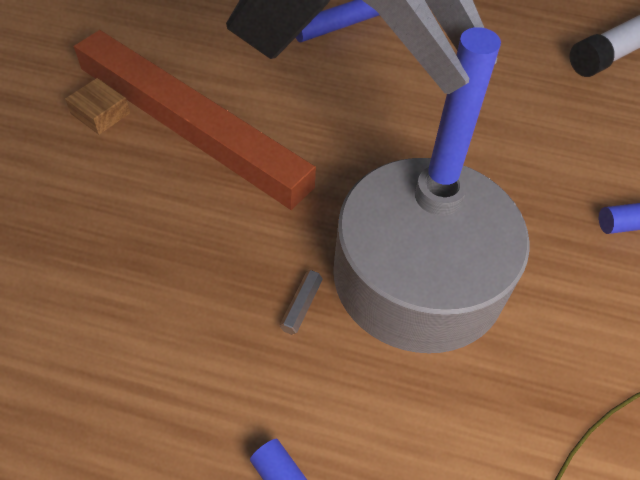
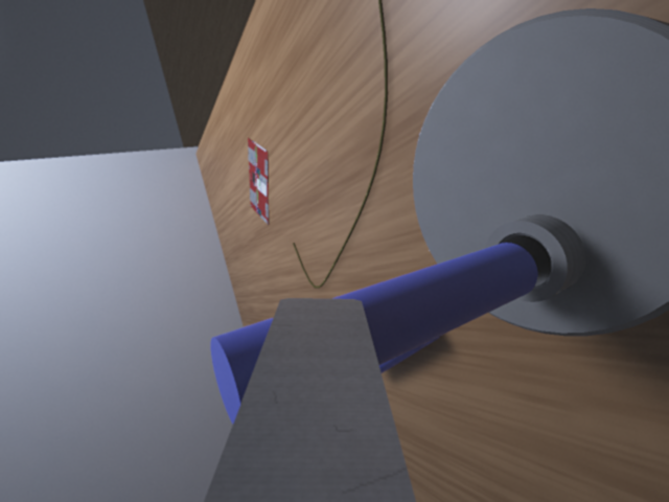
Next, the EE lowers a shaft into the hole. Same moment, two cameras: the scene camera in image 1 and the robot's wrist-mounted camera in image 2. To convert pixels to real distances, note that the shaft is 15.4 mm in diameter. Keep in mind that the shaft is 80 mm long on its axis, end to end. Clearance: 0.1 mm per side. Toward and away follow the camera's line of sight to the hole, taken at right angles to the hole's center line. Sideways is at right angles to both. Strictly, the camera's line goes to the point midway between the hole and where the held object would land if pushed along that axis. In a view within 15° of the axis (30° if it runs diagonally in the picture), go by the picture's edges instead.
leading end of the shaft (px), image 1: [444, 172]
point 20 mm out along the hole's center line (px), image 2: [479, 280]
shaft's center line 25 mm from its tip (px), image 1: [453, 137]
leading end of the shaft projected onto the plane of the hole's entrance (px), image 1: [441, 182]
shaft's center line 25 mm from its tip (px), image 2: [450, 293]
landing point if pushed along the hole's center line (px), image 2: [525, 263]
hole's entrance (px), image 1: [442, 183]
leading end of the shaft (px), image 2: [509, 269]
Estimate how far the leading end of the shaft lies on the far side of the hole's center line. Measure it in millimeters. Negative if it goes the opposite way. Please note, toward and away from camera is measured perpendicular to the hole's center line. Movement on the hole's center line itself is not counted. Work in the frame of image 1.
0.4
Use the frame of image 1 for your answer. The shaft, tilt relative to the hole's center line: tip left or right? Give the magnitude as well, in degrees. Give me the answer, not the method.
1° right
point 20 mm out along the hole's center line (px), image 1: [450, 156]
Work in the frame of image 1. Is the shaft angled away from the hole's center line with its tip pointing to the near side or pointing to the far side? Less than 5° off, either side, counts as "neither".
neither
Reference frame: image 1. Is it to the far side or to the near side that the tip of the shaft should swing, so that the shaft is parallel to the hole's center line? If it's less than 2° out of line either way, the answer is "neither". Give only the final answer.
neither
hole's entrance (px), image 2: [521, 262]
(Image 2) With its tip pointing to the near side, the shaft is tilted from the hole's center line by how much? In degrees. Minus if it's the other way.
-1
